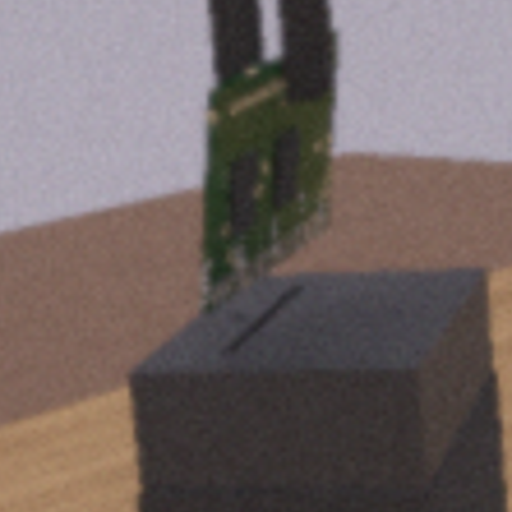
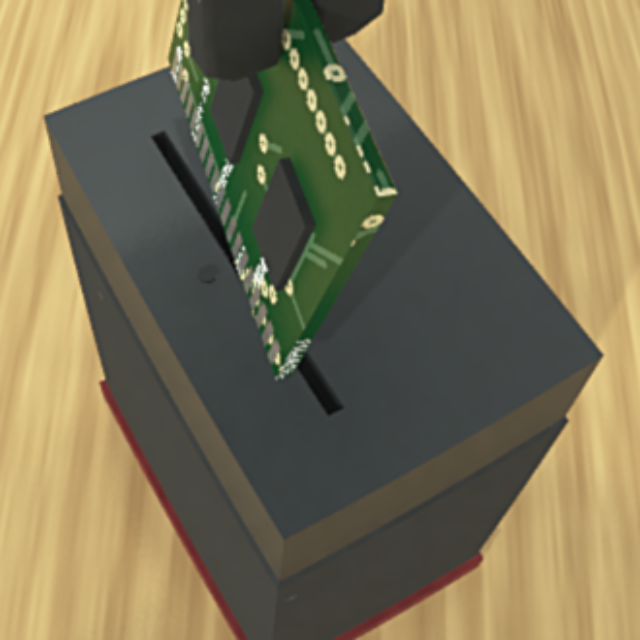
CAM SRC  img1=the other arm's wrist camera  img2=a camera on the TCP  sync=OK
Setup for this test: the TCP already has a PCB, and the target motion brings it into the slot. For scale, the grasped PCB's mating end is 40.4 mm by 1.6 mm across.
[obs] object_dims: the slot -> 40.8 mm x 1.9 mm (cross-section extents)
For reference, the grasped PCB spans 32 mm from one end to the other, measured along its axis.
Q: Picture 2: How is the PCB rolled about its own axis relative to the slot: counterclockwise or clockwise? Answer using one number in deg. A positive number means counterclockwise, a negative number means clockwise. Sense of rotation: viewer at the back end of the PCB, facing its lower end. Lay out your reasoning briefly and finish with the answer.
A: Across its lower end, its midline runs from [215, 205] to [230, 203]
Matched to the slot, that would run from [216, 207] to [229, 202]
So it's rolled about 11° clockwise
=> -11
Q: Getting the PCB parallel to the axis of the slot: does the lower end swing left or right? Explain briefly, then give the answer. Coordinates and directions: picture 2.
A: Lower end at [222, 204]
20 mm back along its center line: [264, 83]
If it were straight, that would be at [219, 75]
The difference has a component of 45.5 px right
At about 11.14 px/mm, that's 45.5 / 11.14 = 4.1 mm
Its back end leans asin(4.1 / 20) = 12° that way, so its lower end points left
=> right
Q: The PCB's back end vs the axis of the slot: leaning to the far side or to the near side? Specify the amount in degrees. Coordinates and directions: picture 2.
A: near side, 2°
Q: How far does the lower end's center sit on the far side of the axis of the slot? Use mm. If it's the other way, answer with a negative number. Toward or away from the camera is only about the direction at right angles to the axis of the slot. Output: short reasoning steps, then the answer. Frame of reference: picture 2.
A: Picture 2: lower end at [222, 204], slot at [238, 261]
Picture 1: lower end at [267, 269], slot at [265, 317]
Let g be the gap along the axis, d the offset away from picture 2's camera, and s the offset to the right in picture 2
s ≈ -1.5 mm
In picture 2 it looks 5.9 mm out along the axis: 0.53 g + 0.85 d + 0.01 s = 5.9
In picture 1 it looks 7.0 mm out along the axis: 0.97 g + 0.17 d - 0.15 s = 7.0
Solving: g = 6.5 mm, d = 2.9 mm
=> 2.9
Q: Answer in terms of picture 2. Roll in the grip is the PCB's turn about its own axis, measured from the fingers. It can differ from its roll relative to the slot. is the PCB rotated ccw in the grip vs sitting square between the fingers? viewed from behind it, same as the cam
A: no
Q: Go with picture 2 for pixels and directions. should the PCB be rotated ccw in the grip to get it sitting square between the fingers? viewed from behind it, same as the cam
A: yes
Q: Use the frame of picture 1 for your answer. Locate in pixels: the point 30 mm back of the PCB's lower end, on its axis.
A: [276, 72]
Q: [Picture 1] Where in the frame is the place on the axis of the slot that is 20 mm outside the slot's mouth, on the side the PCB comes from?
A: [253, 182]
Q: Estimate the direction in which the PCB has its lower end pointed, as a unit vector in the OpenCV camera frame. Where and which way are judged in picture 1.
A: [-0.04, 0.95, 0.32]
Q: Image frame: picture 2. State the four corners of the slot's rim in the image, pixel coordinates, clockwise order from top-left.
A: [150, 136], [164, 130], [344, 407], [328, 416]
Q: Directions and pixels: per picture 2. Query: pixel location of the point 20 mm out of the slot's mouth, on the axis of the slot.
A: [237, 145]
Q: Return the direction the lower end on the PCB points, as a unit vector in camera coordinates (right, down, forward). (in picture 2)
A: [-0.22, 0.60, 0.77]
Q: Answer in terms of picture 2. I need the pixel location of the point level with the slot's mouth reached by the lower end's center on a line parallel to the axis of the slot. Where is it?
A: [224, 238]
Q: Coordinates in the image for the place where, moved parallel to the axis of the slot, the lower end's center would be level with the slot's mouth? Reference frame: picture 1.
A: [271, 311]
